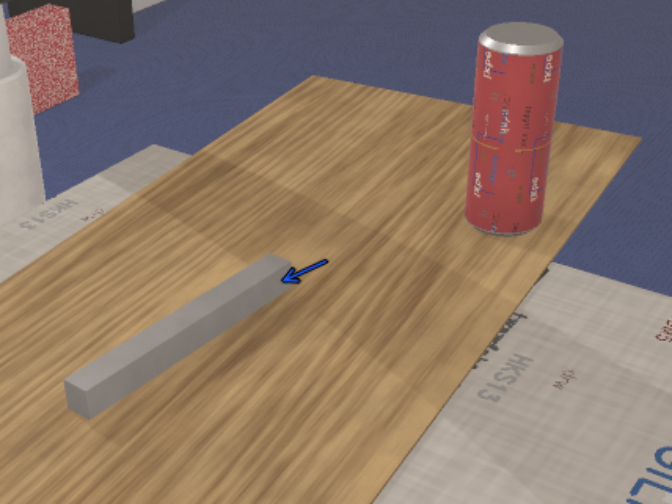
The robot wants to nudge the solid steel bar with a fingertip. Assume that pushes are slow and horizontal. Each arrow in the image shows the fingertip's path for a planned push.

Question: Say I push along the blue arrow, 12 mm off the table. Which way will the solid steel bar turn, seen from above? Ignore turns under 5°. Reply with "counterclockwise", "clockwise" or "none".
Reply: none
